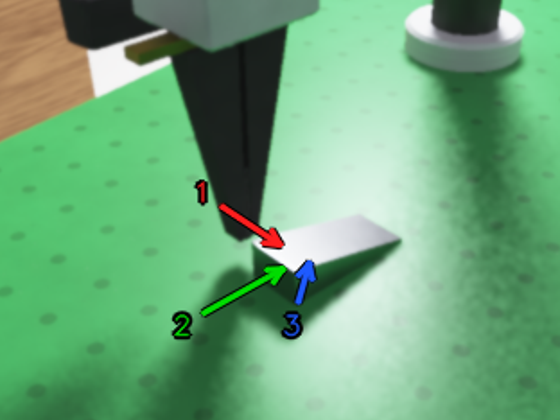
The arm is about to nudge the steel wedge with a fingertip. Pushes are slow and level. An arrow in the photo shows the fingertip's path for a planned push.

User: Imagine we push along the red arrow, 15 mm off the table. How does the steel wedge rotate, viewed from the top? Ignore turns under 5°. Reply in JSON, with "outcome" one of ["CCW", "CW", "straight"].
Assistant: {"outcome": "CCW"}
